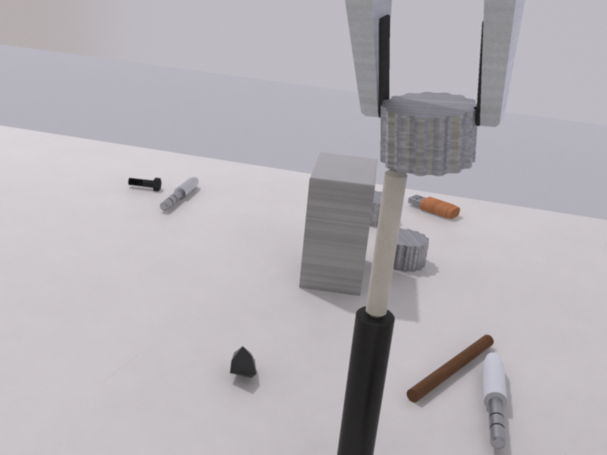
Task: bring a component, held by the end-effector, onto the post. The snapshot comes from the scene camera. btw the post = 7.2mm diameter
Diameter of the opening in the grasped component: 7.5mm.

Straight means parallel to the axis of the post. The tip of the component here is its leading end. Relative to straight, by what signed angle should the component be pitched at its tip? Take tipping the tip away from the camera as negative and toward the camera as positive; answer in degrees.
+3.8°
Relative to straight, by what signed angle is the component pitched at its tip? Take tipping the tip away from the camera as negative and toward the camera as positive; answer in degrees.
-3.8°
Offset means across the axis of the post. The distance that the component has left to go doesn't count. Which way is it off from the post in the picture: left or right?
Right
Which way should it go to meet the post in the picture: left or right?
Left
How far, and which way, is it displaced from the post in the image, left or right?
9.0 mm right
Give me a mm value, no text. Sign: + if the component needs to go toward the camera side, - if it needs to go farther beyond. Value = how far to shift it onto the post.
2.3
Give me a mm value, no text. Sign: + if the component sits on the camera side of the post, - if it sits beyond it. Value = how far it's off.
-2.3
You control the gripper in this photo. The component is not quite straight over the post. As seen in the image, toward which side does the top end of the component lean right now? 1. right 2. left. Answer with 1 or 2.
2
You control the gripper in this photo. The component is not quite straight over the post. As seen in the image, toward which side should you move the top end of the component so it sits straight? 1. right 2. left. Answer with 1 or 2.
1
